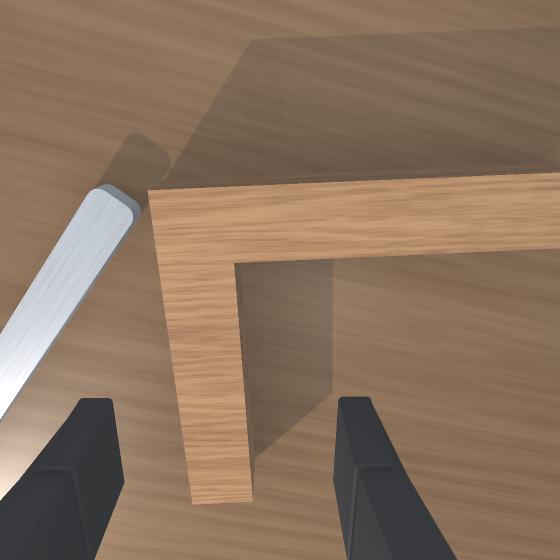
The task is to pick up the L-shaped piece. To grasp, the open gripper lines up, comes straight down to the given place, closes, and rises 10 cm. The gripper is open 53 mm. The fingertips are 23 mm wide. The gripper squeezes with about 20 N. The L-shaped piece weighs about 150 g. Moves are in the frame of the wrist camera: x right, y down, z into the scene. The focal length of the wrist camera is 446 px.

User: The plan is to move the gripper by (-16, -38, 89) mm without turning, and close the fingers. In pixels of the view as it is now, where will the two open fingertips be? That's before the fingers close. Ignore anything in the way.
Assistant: (155, 282) and (274, 283)

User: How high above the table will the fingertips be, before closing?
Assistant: 8 mm

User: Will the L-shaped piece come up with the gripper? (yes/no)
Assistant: yes

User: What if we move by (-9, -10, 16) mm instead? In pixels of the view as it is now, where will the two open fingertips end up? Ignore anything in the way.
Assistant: (109, 386) and (297, 385)

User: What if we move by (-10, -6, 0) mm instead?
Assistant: (79, 418) and (295, 417)

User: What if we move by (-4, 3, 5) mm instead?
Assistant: (109, 448) and (315, 446)
